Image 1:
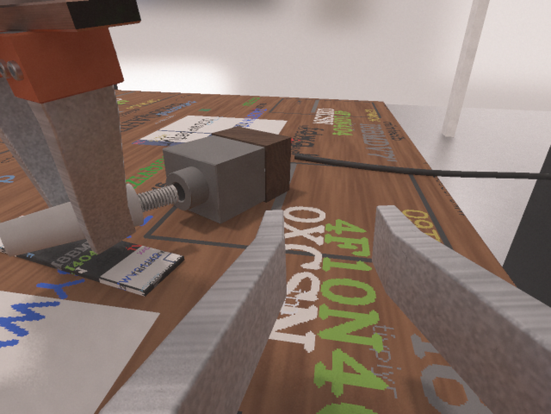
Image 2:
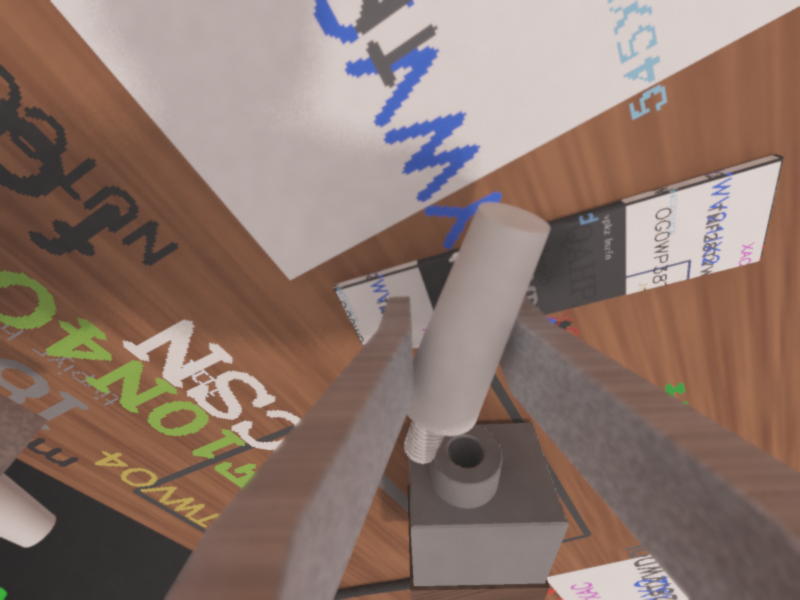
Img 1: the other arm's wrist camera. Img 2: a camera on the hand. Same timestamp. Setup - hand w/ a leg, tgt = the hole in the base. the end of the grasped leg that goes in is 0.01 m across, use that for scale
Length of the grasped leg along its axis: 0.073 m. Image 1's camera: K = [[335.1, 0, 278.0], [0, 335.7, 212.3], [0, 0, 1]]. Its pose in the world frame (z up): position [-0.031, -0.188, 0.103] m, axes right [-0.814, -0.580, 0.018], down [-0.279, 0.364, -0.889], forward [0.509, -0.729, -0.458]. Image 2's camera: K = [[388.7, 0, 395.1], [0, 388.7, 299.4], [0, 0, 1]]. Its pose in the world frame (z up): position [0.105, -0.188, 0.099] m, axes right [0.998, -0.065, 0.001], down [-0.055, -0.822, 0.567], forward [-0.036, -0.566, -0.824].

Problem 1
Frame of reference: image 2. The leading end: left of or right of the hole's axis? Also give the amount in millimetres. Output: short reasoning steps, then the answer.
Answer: Leading end at [419, 449], hole at [465, 450]
Gap along the axis ≈ 13.1 mm
Pushed straight in, it lands at [420, 474]
Its miss has a component of 44.5 px left
Scale that way ≈ 3.16 px/mm
Offset = 44.5 / 3.16 = 14.1 mm
=> 14.1 mm left
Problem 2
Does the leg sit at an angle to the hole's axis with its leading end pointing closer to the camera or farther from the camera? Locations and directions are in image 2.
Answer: Closer
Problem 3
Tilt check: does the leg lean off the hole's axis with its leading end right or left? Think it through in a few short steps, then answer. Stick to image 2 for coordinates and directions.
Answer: Leading end at [419, 449]
50 mm back along its center line: [475, 312]
If it were straight, that would be at [416, 311]
The difference has a component of 58.6 px right
At about 4.54 px/mm, that's 58.6 / 4.54 = 12.9 mm
Its back end leans asin(12.9 / 50) = 15° that way, so its leading end points left
=> Left
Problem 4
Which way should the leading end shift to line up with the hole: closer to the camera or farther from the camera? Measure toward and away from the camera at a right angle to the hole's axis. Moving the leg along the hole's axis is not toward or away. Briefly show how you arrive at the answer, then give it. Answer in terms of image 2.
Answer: Image 2: leading end at [419, 449], hole at [465, 450]
Image 1: leading end at [174, 193], hole at [178, 192]
Let g be the gap along the axis, d the offset away from image 2's camera, and s the offset to the right in image 2
s ≈ -14.1 mm
In image 2 it looks -1.6 mm out along the axis: 0.57 g + 0.82 d + 0.07 s = -1.6
In image 1 it looks 1.7 mm out along the axis: 0.84 g + 0.31 d + 0.44 s = 1.7
Solving: g = 13.0 mm, d = -9.8 mm
=> Farther
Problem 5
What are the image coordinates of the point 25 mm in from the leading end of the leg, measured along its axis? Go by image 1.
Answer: [125, 207]
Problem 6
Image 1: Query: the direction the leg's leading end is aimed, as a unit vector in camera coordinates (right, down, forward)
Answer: [0.78, -0.29, 0.55]
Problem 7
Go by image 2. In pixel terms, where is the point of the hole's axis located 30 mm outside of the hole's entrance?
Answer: [471, 386]
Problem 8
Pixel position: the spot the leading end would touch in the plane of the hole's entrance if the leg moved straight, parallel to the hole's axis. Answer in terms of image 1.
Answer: [194, 186]
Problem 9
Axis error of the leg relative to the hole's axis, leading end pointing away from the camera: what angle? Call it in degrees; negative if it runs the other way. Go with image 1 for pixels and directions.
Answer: -14
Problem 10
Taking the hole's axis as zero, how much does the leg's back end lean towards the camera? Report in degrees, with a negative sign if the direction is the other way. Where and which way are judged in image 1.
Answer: -14
